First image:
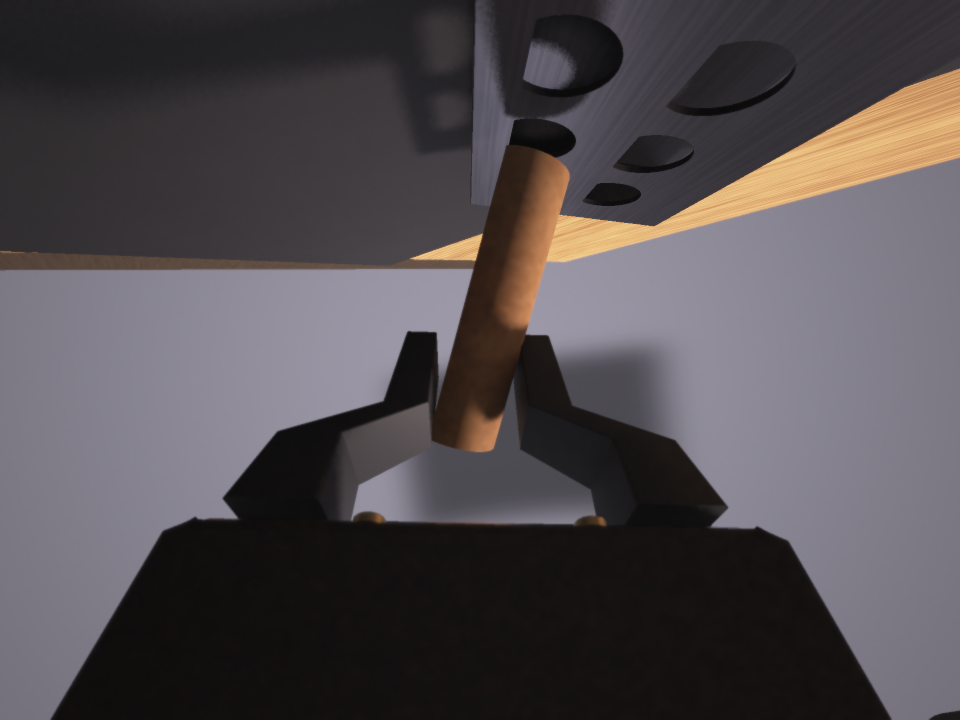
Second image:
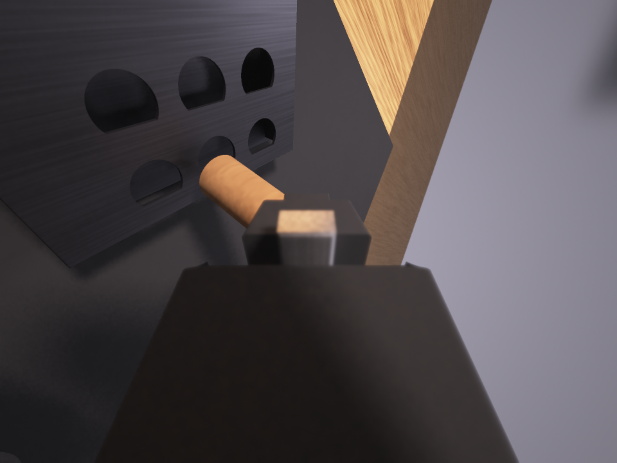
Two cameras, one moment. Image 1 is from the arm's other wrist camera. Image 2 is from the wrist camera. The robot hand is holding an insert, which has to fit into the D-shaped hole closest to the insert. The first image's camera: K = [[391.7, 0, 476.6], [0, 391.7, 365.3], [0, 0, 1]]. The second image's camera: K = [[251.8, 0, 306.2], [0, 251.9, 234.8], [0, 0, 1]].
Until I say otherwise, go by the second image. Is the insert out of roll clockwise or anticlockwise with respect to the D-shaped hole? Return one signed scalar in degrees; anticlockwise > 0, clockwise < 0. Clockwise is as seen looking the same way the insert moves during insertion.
0.0

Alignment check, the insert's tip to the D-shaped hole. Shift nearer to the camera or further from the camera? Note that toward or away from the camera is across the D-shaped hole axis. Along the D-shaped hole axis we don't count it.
further

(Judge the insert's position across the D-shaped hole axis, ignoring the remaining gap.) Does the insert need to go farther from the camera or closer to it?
Farther from the camera, by 4.4 mm.

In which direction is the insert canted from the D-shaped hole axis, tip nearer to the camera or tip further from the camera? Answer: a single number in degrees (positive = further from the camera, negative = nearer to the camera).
-6.4

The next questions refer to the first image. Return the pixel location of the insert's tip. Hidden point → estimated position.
[526, 168]

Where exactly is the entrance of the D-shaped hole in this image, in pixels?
[533, 141]

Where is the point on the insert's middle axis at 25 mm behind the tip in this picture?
[500, 264]

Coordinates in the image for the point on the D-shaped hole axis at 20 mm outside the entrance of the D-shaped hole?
[525, 215]

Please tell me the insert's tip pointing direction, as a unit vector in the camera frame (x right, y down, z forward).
[0.26, -0.96, -0.08]

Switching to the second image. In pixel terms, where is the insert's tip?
[219, 176]

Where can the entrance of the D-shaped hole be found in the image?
[218, 158]

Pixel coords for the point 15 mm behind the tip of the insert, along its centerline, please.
[241, 192]

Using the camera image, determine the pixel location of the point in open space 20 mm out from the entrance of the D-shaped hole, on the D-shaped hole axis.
[245, 173]

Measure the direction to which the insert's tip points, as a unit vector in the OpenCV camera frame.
[-0.77, -0.58, 0.28]

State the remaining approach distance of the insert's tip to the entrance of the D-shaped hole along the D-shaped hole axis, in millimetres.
10.9 mm

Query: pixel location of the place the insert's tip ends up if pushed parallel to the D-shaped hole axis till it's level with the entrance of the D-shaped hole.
[205, 168]

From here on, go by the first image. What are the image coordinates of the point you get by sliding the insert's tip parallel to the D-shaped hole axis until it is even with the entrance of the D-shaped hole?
[532, 124]

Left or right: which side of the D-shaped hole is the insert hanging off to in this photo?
left

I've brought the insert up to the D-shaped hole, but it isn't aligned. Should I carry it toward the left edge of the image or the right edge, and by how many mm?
The right edge, 1.0 mm

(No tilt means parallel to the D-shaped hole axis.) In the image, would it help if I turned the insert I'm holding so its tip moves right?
No

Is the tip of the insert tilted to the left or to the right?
The tip is tilted to the right.
